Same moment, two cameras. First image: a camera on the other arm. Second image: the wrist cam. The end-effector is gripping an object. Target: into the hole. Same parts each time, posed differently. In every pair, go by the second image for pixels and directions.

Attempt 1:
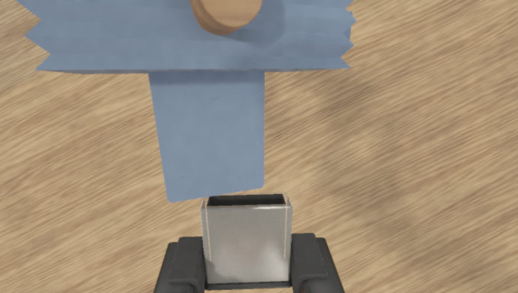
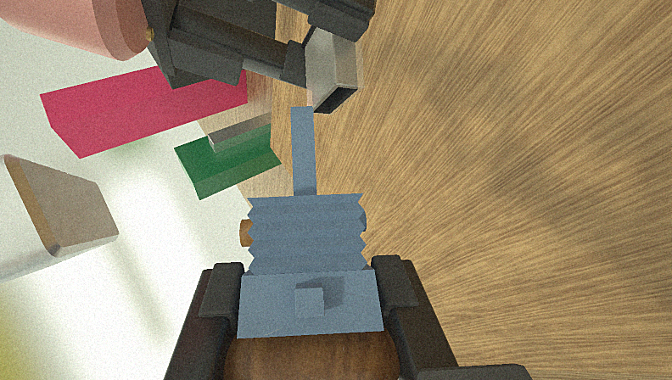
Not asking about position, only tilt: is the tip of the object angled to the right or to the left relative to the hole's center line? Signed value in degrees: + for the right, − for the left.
0.0
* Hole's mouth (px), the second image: (333, 102)
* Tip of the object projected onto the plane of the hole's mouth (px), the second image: (300, 89)

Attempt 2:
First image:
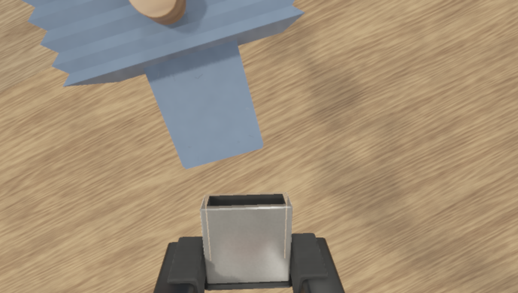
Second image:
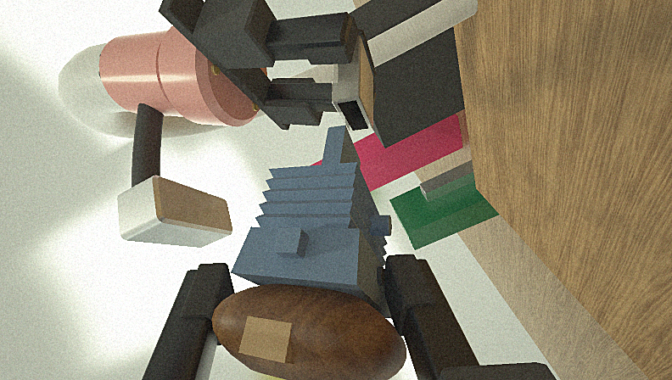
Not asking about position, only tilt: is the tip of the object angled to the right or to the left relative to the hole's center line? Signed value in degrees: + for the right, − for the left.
5.3
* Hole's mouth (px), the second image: (354, 116)
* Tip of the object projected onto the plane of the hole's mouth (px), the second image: (346, 110)

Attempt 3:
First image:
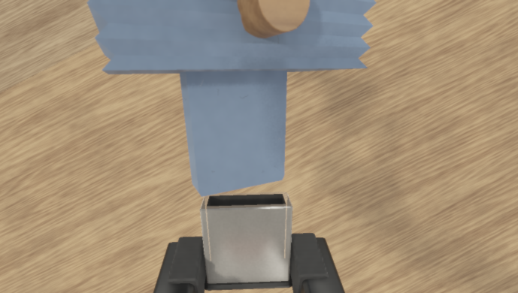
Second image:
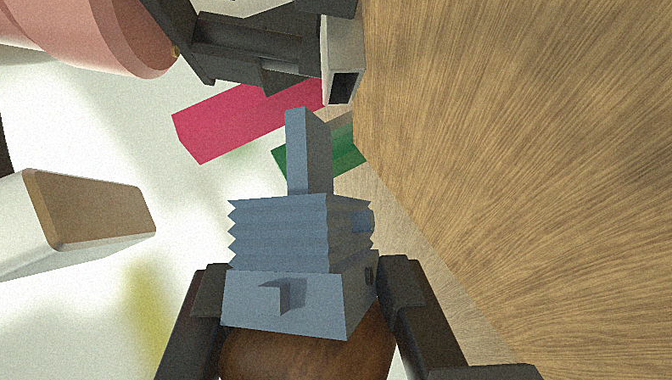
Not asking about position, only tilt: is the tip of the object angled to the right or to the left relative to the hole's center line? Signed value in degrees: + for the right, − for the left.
0.0
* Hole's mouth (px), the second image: (341, 90)
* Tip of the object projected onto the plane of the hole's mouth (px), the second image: (308, 89)

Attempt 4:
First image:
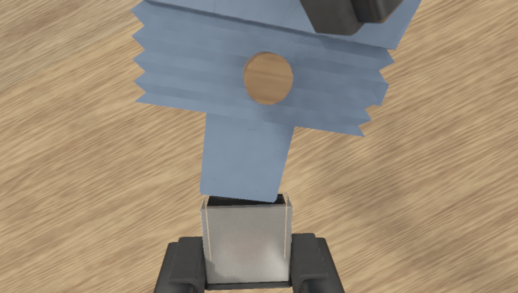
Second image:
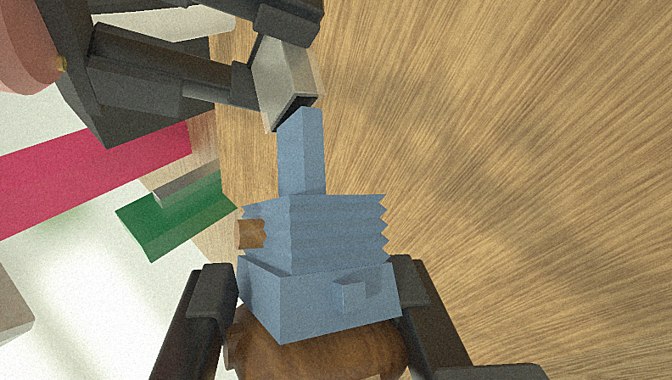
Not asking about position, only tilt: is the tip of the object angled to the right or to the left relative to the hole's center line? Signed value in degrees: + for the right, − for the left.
11.0
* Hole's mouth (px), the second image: (292, 116)
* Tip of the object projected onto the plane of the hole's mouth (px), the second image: (295, 112)

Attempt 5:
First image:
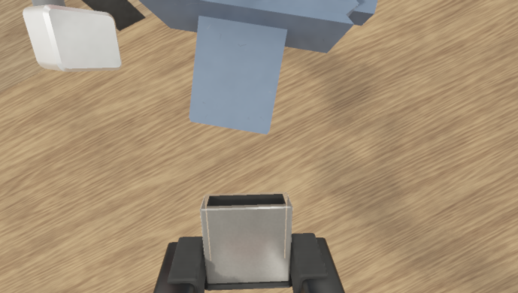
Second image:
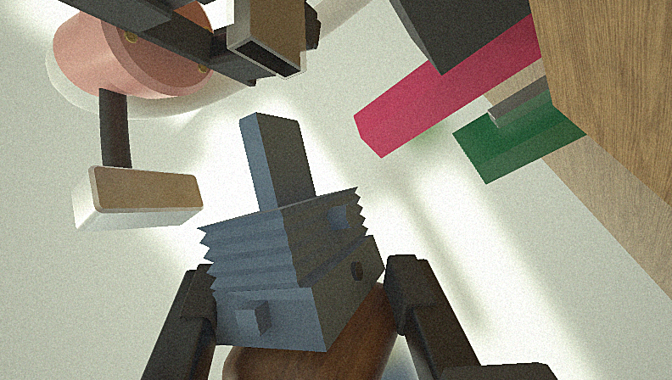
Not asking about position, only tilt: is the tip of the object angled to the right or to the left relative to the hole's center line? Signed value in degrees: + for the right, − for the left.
-11.7
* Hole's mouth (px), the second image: (270, 61)
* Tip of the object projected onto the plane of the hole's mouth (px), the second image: (268, 52)

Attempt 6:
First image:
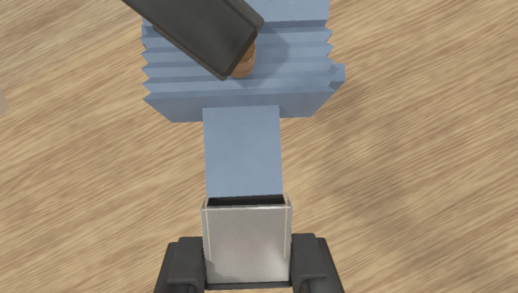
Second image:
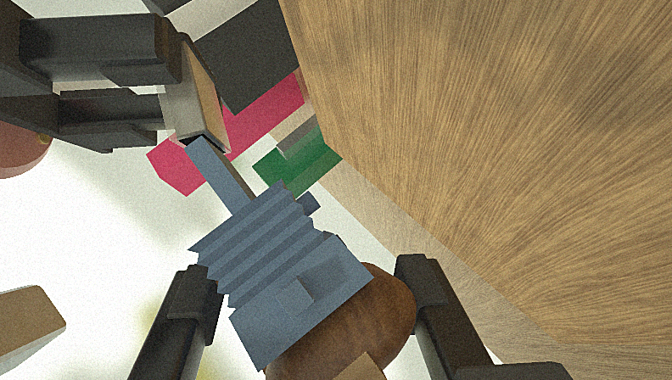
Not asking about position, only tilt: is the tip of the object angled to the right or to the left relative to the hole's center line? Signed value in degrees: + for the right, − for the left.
-20.8
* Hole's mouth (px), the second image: (204, 147)
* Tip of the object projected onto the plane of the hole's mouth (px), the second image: (204, 147)
